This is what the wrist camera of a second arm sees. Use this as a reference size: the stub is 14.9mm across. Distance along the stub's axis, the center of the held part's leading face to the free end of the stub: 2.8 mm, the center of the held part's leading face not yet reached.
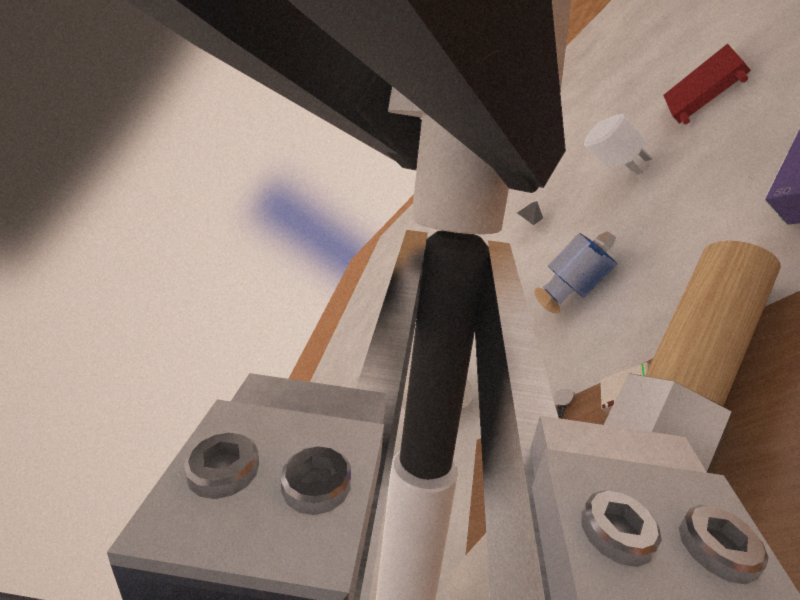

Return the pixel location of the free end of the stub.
(458, 235)
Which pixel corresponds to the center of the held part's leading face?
(456, 224)
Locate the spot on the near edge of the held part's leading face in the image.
(454, 232)
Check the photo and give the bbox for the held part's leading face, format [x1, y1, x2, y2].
[411, 215, 501, 234]
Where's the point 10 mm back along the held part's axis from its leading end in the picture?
(462, 179)
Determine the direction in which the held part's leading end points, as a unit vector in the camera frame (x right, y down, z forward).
[-0.11, 0.94, 0.33]
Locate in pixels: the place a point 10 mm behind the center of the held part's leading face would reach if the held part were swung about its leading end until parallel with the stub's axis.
(462, 179)
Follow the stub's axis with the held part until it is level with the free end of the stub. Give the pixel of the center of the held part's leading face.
(454, 236)
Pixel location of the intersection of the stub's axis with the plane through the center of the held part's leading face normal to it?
(460, 223)
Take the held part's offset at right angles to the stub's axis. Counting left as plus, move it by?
-1.0 mm
